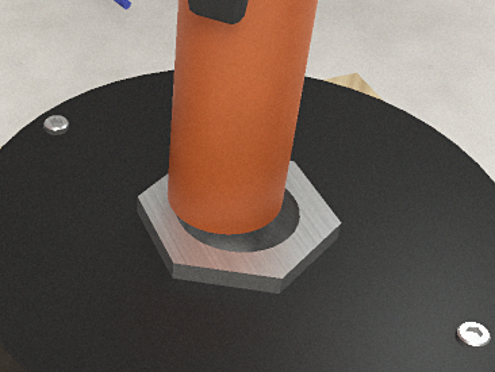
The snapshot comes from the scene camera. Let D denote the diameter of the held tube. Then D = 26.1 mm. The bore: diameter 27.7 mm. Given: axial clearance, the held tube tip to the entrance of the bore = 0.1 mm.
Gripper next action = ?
Shift the held tube 3 mm right and 4 mm towards the camera. Then guide it straight in.
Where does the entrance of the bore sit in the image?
(237, 209)
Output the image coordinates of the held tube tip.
(224, 195)
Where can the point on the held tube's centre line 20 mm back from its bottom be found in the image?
(232, 124)
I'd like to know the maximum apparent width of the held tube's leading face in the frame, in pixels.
115
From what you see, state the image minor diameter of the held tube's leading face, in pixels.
74
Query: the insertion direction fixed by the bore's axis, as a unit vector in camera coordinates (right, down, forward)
[0.04, 0.71, 0.71]
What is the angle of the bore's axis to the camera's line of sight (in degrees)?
49
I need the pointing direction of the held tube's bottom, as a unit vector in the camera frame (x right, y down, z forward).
[0.04, 0.71, 0.71]
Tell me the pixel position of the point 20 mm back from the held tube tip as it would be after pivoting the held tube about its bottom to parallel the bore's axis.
(232, 124)
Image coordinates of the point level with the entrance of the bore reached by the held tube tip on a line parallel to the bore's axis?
(224, 195)
